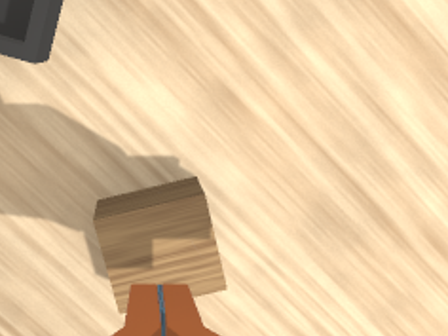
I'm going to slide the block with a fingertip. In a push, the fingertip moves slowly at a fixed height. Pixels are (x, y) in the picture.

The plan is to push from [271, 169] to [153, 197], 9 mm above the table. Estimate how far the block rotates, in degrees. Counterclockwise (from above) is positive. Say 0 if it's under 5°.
43
